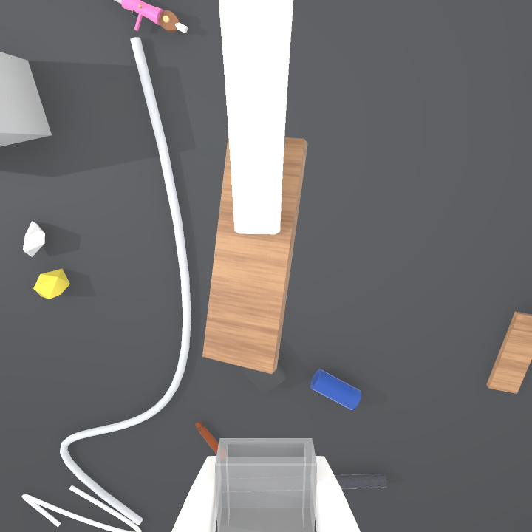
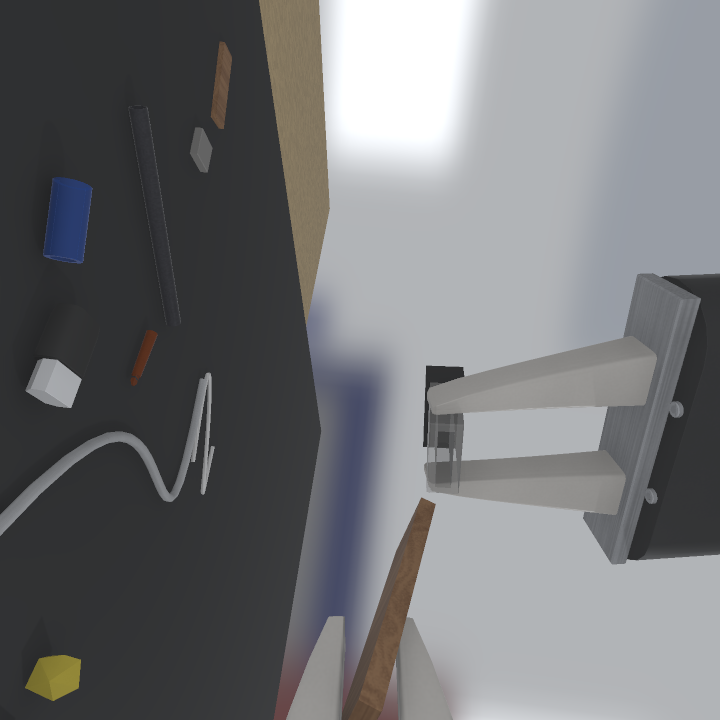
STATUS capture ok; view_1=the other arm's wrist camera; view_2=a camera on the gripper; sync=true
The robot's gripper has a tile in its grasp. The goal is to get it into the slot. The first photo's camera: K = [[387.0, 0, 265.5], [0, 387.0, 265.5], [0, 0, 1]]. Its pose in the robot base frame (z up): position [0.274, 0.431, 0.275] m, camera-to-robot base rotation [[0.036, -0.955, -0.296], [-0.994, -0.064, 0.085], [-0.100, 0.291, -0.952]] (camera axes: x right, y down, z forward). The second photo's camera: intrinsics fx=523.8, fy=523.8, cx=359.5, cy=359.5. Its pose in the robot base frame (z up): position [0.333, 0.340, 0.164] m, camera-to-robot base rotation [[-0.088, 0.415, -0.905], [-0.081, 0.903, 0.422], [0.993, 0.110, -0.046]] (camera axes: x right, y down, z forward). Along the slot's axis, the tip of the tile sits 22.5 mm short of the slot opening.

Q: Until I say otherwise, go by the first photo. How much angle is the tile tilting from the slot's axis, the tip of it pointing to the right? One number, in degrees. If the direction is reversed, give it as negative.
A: -8

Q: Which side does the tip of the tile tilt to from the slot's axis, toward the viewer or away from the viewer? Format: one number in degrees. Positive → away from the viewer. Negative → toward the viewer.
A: -9

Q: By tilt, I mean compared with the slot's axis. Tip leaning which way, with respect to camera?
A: Toward the camera.

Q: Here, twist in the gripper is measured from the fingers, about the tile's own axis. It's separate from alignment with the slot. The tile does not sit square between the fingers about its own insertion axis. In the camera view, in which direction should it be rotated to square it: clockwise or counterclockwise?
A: Counterclockwise

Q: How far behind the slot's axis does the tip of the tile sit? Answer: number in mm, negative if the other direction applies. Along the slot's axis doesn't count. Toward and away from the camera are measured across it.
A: 9

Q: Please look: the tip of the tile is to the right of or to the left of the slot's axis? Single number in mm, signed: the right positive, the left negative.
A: -7

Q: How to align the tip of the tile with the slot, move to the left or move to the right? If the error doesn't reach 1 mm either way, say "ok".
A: right

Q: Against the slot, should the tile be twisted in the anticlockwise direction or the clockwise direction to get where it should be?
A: anticlockwise

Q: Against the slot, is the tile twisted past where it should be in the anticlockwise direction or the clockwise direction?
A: clockwise

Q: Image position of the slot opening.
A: (265, 450)

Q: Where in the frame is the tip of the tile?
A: (239, 363)

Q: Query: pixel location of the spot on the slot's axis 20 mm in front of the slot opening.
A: (265, 387)

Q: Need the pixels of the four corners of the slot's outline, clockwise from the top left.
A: (227, 443), (304, 443), (306, 457), (225, 457)

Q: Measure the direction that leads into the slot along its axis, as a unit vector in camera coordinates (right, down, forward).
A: [0.00, 0.96, 0.26]

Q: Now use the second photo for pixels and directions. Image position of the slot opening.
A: (444, 460)

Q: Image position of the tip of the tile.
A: (415, 528)

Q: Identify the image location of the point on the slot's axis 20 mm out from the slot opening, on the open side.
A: (446, 503)

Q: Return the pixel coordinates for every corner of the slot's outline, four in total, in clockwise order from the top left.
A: (438, 431), (454, 432), (450, 488), (435, 487)

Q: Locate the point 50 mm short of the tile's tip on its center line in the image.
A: (370, 677)

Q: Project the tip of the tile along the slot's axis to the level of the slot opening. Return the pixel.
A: (417, 477)

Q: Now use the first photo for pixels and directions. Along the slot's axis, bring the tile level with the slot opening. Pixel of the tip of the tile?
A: (240, 429)

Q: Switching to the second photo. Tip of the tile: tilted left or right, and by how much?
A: Right by 9°

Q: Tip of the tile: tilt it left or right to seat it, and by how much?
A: Left by 9°
